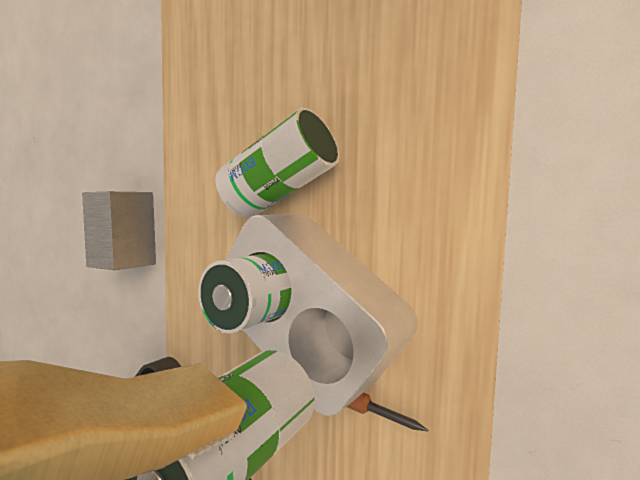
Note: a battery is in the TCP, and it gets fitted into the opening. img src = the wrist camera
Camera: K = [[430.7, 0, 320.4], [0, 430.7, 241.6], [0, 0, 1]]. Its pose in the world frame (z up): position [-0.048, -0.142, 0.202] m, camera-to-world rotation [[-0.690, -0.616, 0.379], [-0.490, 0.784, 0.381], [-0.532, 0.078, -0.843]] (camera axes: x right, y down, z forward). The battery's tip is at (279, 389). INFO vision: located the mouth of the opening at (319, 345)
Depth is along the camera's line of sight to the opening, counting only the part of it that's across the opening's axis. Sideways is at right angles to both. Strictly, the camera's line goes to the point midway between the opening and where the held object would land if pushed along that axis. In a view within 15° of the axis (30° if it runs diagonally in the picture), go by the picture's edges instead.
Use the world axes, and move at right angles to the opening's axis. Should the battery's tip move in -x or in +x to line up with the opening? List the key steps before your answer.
Move down in the image ≈ -7.8 mm, along [-0.94, 0.35, 0.00]
Move away from the camera ≈ -3.3 mm, along [0.35, 0.94, 0.00]
x: -7.8 × -0.94 + -3.3 × 0.35 = 6.2 mm
So: +x

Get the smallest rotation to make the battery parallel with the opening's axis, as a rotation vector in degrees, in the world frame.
[1, 5, 0]

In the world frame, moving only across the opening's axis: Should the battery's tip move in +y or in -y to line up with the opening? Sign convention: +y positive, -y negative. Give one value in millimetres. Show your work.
Move down in the image ≈ -7.8 mm, along [-0.94, 0.35, 0.00]
Move away from the camera ≈ -3.3 mm, along [0.35, 0.94, 0.00]
y: -7.8 × 0.35 + -3.3 × 0.94 = -5.8 mm
So: -5.8

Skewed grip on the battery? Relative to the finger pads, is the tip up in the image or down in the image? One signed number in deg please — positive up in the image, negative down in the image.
8

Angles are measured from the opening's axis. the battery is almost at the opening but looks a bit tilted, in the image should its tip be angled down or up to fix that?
its tip should be angled down.

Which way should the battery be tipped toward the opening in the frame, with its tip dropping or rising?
dropping

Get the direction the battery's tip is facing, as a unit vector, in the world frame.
[0.08, -0.01, -1.00]
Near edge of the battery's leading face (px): (307, 374)
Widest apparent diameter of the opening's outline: 79 px
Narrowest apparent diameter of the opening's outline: 62 px
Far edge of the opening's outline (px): (293, 360)
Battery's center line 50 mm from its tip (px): (184, 462)
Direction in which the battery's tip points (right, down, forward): [0.48, -0.14, 0.87]
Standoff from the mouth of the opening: 32.7 mm
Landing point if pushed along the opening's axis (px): (322, 363)
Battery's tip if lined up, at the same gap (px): (275, 368)
